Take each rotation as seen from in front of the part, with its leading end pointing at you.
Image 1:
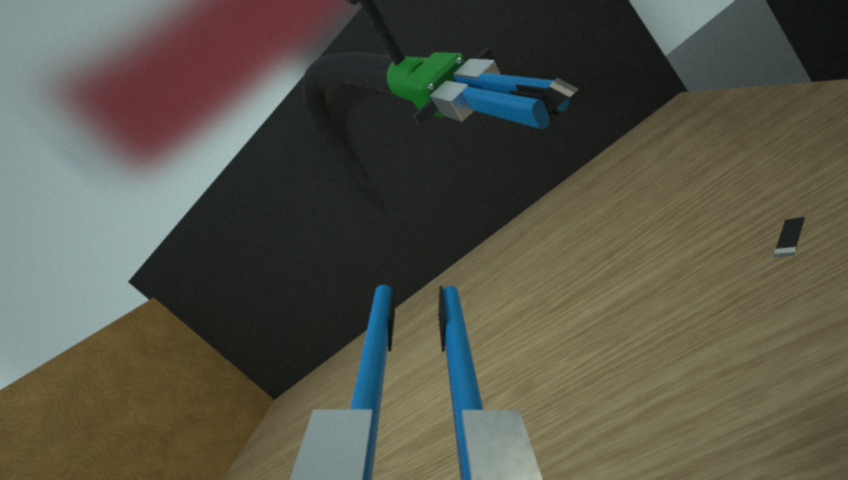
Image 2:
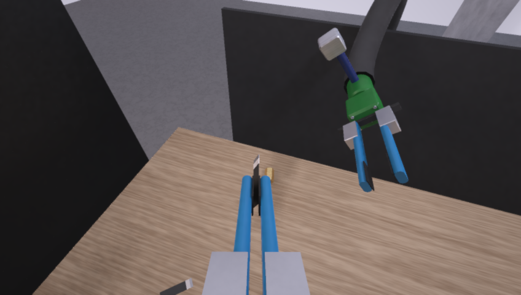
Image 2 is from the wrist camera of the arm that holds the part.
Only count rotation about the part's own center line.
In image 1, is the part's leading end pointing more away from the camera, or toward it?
Toward
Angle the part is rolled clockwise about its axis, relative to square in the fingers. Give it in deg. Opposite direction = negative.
-21
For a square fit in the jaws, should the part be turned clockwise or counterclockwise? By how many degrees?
21° clockwise
